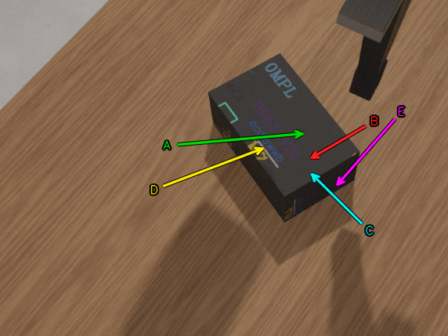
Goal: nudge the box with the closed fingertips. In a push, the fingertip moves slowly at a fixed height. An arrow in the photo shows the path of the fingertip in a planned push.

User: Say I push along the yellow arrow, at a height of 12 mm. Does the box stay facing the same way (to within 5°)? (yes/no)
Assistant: yes
